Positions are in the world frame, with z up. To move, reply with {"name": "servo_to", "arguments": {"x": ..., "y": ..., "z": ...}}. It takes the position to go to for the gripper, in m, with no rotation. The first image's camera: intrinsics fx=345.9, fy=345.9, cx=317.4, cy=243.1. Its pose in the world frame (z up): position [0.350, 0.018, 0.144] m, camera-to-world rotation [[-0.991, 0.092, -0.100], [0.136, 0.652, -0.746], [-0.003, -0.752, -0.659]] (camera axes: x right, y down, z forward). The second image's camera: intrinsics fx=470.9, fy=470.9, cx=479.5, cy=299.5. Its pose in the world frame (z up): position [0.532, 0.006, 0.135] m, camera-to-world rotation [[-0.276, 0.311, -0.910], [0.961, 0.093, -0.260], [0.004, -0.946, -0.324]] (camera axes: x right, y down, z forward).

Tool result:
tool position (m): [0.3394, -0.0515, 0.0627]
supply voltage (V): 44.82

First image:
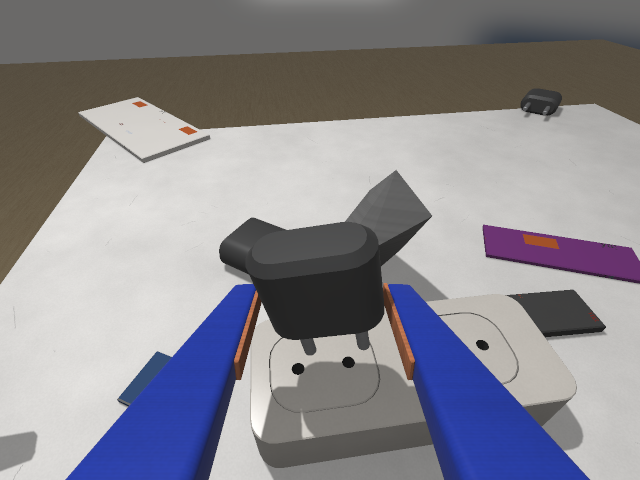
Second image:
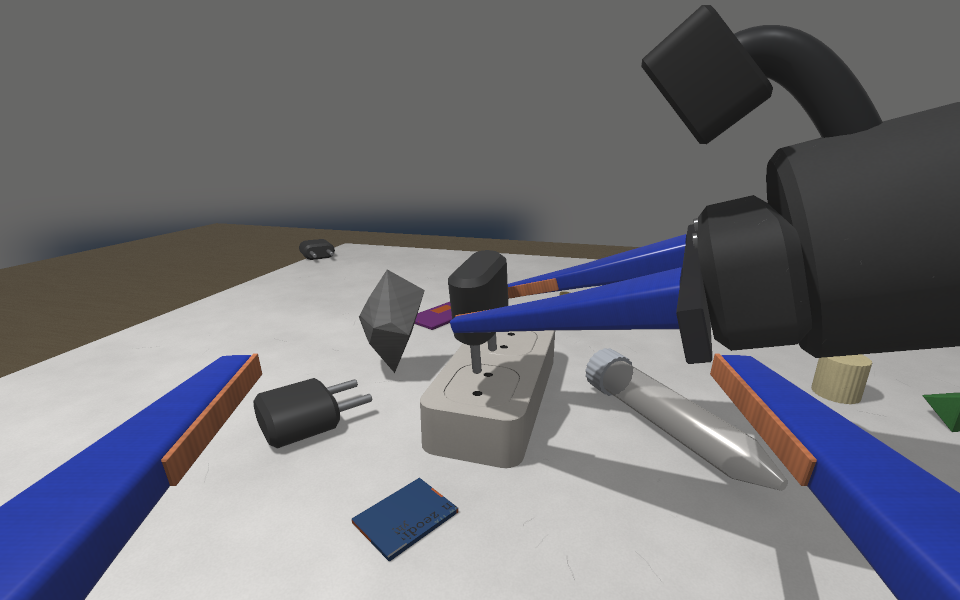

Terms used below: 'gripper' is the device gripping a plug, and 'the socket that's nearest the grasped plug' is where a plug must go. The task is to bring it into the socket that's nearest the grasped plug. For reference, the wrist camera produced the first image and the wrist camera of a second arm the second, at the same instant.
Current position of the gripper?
[0.3394, -0.0515, 0.0627]
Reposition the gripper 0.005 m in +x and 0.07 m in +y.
{"name": "servo_to", "arguments": {"x": 0.3444, "y": 0.0185, "z": 0.0627}}
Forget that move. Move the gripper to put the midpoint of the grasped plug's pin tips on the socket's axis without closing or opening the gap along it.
{"name": "servo_to", "arguments": {"x": 0.3442, "y": -0.0512, "z": 0.0627}}
